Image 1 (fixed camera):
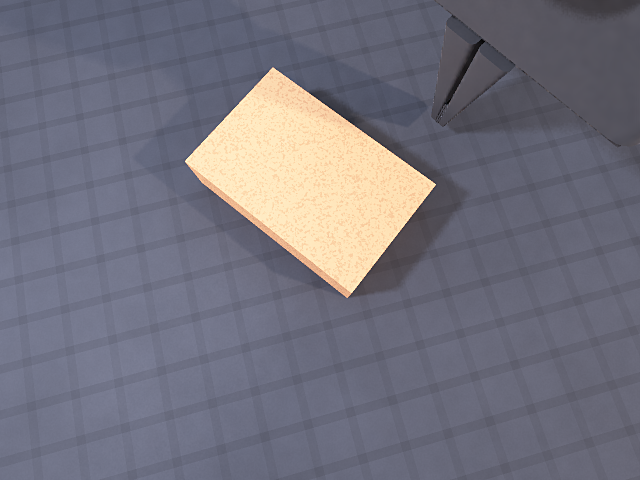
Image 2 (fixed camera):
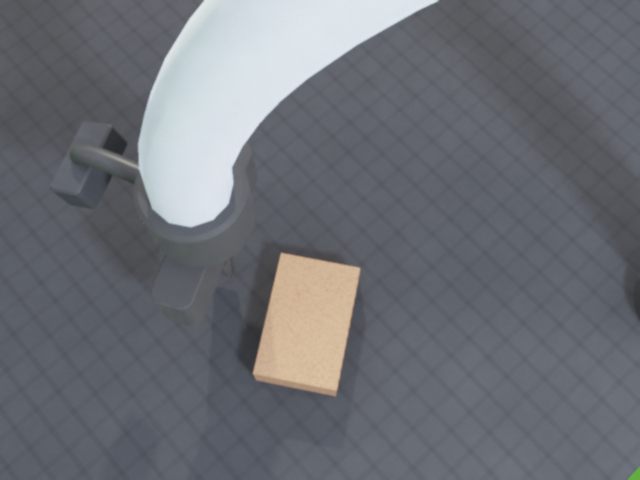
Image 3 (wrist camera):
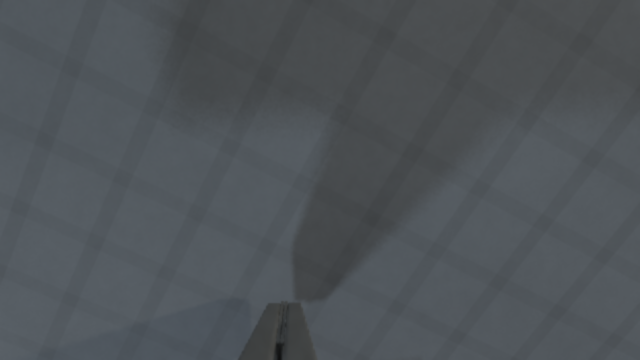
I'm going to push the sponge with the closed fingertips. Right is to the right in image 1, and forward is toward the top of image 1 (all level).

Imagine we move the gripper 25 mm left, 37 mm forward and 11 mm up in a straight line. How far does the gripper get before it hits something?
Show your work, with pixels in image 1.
Path of the gripper's tip: (447, 111) to (400, 36)
Height above the table: 11 mm to 23 mm
Nothing is in the way.
Answer: All the way
